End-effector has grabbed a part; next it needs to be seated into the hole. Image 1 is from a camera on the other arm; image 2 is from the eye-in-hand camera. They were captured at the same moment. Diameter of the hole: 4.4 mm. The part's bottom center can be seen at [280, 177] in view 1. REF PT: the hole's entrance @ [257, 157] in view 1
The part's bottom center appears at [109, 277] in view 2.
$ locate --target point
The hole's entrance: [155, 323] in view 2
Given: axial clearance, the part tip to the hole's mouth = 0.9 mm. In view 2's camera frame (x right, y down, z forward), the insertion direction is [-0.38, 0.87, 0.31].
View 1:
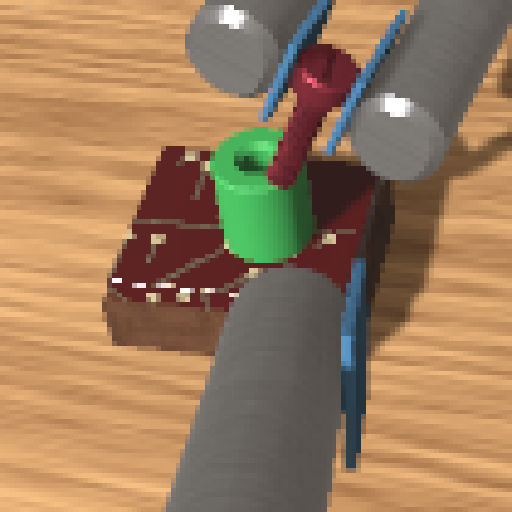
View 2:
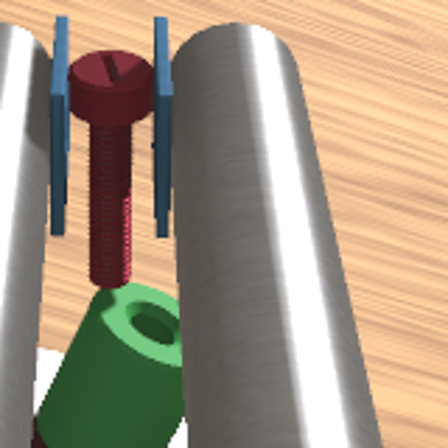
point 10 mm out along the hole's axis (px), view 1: [247, 100]
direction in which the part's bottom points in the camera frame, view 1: [-0.34, 0.62, 0.71]
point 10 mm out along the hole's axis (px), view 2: [200, 234]
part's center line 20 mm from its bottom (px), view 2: [111, 84]
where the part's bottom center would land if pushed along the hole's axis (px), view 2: [106, 285]
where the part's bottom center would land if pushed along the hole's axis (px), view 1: [281, 182]
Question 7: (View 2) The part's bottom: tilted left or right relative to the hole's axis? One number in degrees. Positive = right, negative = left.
21.1
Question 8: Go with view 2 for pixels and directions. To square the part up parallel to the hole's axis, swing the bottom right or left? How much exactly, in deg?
left, 21.1°
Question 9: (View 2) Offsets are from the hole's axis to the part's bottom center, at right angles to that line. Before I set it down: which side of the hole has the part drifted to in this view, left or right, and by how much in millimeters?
Left, 6 millimeters
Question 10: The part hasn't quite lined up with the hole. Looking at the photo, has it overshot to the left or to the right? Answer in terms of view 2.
It has overshot to the left.
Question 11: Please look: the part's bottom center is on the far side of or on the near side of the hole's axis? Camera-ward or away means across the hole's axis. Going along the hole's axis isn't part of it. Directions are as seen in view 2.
far side
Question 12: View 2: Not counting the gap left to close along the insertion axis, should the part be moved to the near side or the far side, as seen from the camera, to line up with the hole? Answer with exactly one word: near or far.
near
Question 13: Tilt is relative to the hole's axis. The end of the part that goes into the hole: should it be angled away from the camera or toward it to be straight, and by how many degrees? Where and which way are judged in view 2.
Toward the camera, 8.8°
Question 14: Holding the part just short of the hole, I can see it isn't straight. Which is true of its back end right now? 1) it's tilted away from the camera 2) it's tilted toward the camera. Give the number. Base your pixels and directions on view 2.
2
